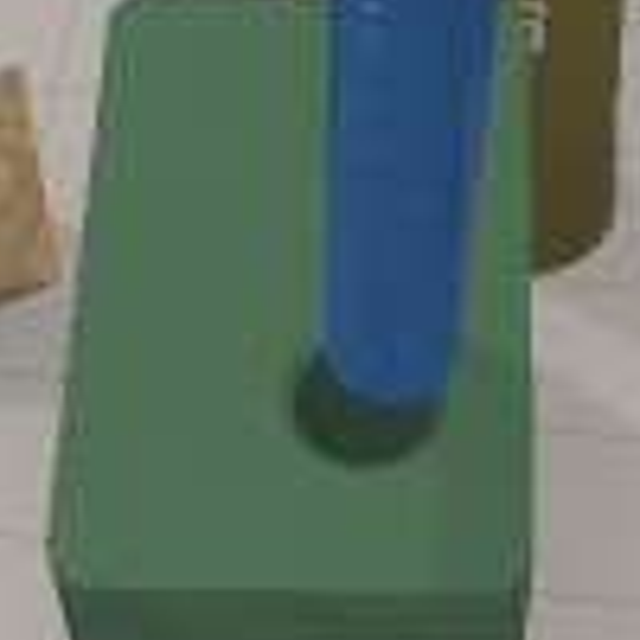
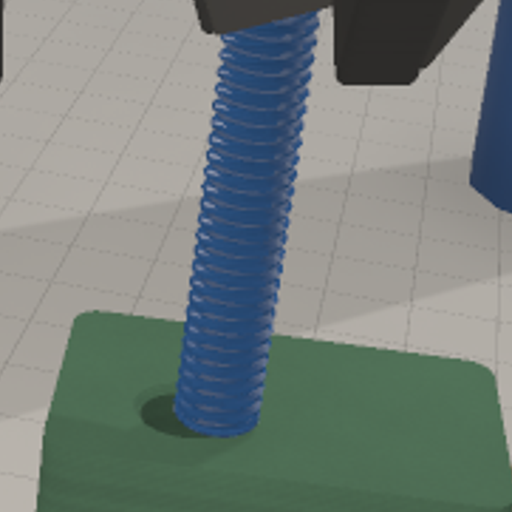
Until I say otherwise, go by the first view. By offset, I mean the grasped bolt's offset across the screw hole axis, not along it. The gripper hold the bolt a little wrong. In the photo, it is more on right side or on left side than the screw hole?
Right side
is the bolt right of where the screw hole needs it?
yes
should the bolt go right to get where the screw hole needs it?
no
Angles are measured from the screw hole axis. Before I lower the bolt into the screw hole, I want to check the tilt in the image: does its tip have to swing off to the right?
Yes
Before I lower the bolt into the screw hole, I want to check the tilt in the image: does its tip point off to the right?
No
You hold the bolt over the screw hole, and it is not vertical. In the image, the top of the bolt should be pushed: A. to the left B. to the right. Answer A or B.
A
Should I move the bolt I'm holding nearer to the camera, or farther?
I should move it nearer.
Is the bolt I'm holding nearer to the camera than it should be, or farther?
It's farther than it should be.
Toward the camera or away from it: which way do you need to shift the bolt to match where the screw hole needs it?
Toward
